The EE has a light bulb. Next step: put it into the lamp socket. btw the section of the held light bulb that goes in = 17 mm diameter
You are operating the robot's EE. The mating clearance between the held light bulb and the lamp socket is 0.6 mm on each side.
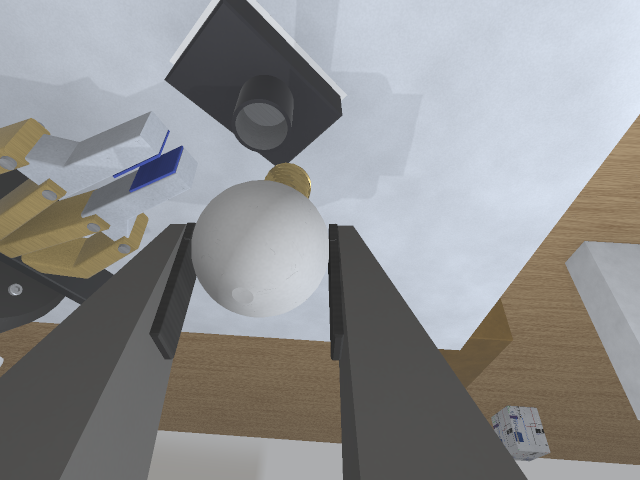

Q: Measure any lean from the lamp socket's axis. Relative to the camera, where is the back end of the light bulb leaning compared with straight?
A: Toward the camera
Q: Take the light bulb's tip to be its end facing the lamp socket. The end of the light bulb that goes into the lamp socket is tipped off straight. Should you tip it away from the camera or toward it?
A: toward
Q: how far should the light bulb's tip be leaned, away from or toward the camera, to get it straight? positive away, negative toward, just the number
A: -8°
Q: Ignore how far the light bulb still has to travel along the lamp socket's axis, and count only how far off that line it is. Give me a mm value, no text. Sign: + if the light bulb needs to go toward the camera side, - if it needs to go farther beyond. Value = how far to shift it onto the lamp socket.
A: 13.6
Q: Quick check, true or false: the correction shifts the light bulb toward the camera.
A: True
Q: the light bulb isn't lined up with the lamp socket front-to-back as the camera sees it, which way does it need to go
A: forward, toward the camera
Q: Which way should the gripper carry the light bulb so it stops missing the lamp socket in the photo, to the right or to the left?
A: It should carry it to the left.
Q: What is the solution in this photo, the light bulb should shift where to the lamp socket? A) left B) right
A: A
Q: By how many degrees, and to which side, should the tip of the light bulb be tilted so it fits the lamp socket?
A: 10° to the left
